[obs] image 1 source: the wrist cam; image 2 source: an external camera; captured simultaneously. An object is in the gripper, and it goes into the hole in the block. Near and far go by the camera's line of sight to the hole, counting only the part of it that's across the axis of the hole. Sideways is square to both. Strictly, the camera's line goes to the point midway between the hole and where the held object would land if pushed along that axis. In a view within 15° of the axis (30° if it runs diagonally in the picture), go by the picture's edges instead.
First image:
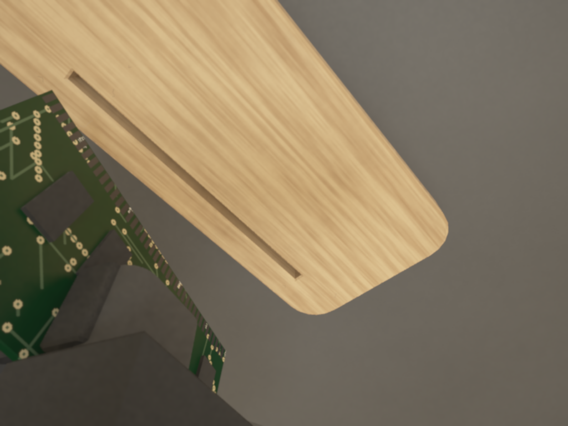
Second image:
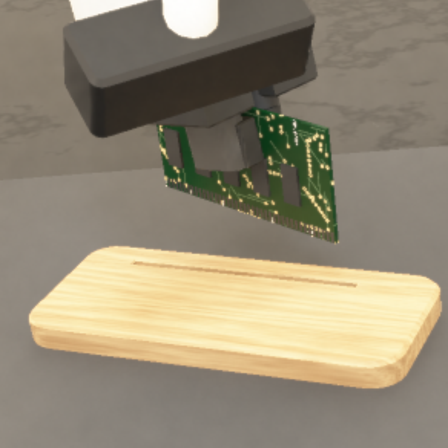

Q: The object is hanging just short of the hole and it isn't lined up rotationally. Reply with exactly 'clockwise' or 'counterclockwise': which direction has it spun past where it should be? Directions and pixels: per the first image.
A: clockwise

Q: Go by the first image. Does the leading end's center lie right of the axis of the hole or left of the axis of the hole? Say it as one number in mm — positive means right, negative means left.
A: -3.0

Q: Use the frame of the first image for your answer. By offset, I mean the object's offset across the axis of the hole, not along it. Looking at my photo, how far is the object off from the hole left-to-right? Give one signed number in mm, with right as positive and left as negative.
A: -3.0 mm

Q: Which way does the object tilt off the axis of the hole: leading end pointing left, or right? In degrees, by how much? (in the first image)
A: 0°

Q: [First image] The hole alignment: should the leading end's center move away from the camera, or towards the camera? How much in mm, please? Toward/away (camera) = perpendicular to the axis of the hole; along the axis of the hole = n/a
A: Towards, 10.4 mm

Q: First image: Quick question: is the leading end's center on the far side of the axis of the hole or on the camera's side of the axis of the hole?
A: Far side
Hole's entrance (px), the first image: (200, 191)
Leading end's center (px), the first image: (155, 249)
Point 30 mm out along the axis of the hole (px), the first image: (165, 260)
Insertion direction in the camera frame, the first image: [0.05, -0.52, 0.85]
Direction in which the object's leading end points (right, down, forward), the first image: [0.05, -0.52, 0.85]
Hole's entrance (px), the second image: (241, 272)
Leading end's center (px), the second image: (248, 213)
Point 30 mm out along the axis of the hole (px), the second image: (231, 192)
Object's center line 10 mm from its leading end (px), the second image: (245, 186)
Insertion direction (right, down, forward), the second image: [0.07, 0.83, 0.55]
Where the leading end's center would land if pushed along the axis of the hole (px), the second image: (254, 258)
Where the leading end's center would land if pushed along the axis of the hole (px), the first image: (176, 213)

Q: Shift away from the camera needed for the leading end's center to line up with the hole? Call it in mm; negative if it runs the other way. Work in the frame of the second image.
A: -9.7

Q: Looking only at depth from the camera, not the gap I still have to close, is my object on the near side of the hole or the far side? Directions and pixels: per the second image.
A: It's on the far side.

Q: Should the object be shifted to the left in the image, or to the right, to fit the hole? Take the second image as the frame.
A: It should be shifted to the left.

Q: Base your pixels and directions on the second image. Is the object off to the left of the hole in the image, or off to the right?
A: It's off to the right.
